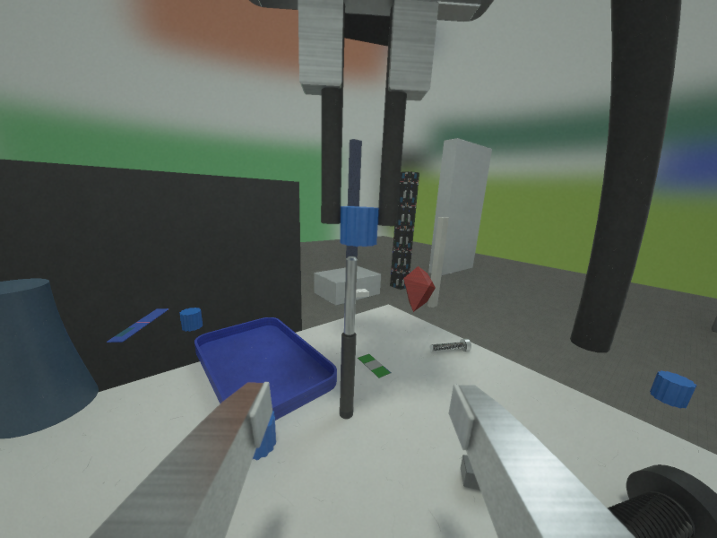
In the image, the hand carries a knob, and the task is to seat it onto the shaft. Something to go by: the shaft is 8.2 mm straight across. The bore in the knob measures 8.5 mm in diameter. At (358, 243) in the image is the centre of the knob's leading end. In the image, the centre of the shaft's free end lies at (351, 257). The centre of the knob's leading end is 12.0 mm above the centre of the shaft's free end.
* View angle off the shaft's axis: 78°
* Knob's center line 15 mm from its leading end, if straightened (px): (359, 220)
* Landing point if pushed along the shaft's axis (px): (357, 260)

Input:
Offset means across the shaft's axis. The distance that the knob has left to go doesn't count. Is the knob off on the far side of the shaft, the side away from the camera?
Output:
No

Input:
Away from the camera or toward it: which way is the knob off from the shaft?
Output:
toward

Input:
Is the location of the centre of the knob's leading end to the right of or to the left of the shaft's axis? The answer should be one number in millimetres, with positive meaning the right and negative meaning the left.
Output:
+4.2
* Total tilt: 0°
